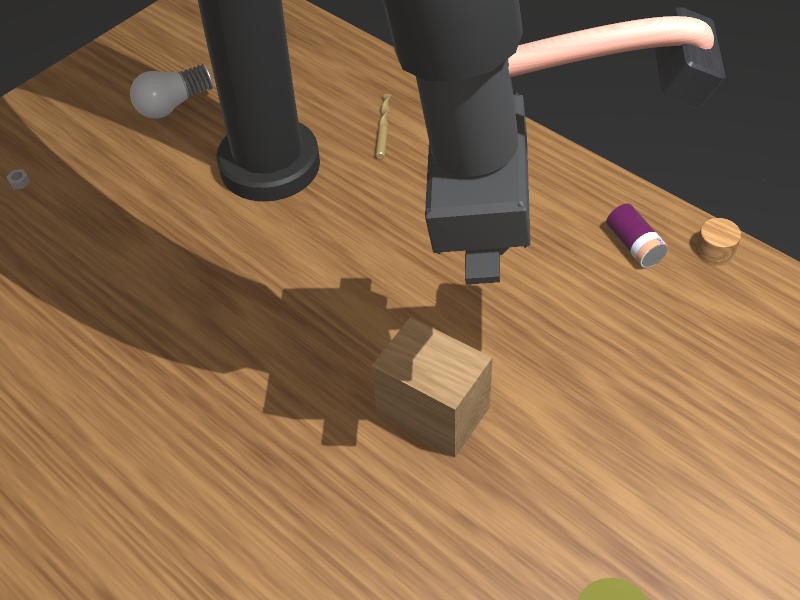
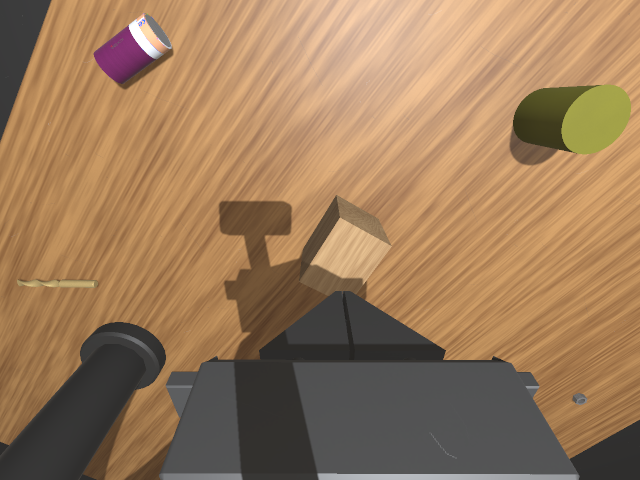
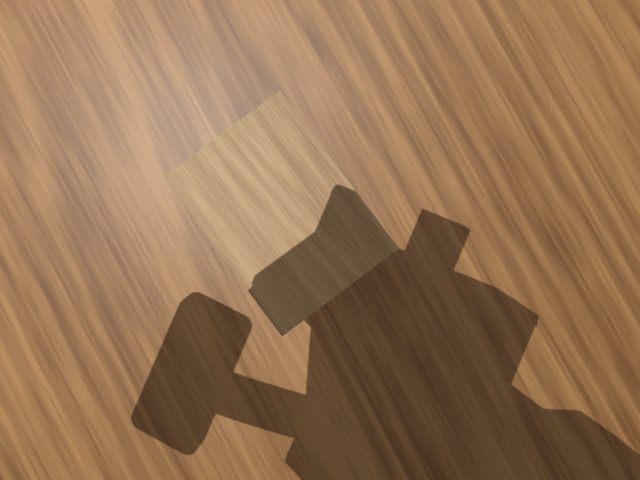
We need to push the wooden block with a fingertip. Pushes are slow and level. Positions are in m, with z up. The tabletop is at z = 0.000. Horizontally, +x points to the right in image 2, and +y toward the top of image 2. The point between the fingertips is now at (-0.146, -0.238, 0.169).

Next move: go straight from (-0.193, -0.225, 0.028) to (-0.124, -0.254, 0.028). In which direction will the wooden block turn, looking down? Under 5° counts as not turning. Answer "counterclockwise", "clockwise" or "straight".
clockwise
